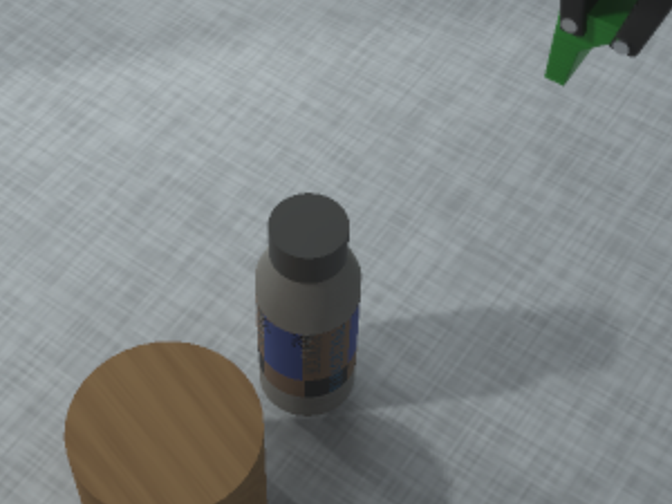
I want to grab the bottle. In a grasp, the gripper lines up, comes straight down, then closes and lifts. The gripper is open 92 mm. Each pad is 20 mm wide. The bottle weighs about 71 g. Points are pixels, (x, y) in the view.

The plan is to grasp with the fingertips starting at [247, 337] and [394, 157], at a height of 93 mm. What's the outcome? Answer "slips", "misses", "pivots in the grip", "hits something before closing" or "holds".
holds
